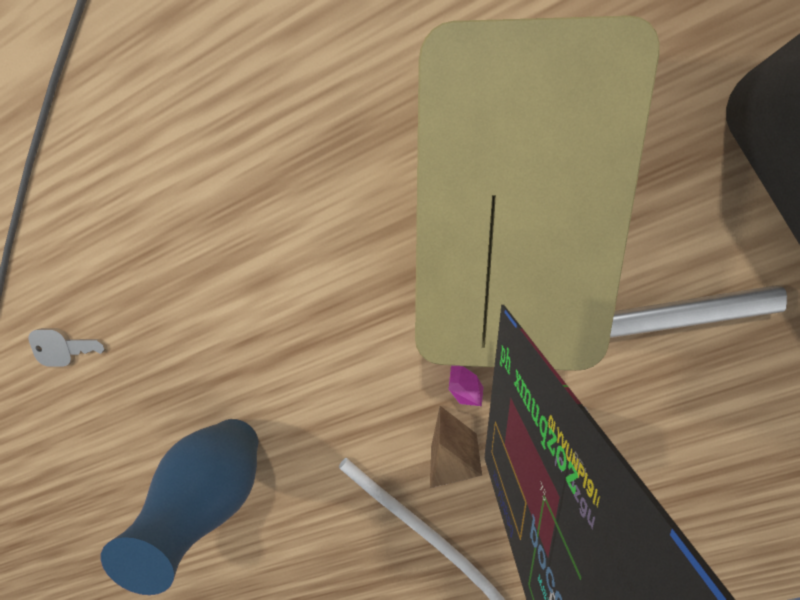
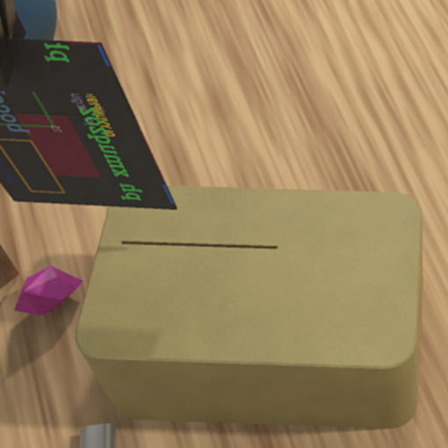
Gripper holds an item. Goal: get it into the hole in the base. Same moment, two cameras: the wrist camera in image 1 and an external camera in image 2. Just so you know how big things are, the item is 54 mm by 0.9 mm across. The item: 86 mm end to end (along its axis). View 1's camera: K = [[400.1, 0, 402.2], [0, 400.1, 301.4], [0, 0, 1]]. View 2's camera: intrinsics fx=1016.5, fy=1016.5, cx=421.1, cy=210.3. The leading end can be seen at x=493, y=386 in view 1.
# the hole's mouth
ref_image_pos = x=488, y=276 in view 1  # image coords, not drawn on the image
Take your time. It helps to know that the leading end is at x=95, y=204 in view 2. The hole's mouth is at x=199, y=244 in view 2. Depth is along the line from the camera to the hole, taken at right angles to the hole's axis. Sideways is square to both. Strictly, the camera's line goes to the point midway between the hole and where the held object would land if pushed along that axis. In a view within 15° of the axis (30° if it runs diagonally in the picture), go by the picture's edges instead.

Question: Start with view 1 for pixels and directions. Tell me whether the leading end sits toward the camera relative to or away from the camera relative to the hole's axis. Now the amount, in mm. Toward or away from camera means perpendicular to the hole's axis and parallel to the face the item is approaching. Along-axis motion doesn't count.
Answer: 28 mm away

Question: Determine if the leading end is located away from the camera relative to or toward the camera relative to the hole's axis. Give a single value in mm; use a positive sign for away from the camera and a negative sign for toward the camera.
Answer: 28

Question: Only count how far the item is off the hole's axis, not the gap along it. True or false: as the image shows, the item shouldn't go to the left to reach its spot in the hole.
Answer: True

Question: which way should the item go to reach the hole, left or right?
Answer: right

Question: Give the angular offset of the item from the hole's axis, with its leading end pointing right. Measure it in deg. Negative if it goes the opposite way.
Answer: -5.2

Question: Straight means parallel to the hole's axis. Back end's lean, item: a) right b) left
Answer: a

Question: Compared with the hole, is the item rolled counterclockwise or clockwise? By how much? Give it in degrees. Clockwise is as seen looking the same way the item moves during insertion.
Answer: 1.5° clockwise

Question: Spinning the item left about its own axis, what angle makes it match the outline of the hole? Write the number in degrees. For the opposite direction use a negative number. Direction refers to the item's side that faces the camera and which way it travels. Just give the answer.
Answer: 1.5

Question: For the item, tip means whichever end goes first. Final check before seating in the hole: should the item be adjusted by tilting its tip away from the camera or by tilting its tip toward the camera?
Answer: It should be adjusted by tilting its tip 2.2° away from the camera.

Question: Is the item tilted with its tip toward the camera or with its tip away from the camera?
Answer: It's tilted 2.2° with its tip toward the camera.
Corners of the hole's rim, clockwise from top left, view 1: x=491, y=198, x=495, y=199, x=485, y=345, x=481, y=345
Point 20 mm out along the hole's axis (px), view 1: x=495, y=292
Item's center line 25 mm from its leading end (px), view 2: x=71, y=164
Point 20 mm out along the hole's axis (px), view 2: x=187, y=212
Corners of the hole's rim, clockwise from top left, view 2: x=124, y=240, x=274, y=245, x=273, y=248, x=123, y=243
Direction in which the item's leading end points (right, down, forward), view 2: [0.01, 0.48, 0.88]
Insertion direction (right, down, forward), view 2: [0.00, 0.57, 0.82]
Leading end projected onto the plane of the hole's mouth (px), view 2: x=114, y=244
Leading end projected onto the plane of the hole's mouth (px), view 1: x=485, y=353
